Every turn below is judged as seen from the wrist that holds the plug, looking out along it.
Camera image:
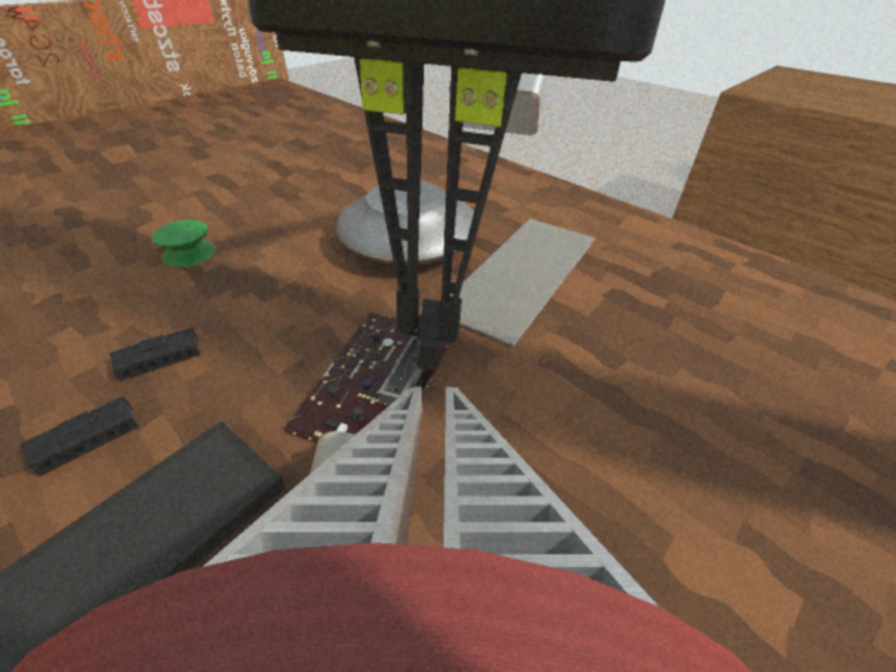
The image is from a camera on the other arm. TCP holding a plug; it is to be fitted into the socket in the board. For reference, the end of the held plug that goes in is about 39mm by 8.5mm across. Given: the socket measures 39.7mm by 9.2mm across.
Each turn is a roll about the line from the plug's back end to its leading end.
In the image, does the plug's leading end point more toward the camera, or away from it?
away
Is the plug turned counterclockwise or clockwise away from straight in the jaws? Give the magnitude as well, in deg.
20° counterclockwise
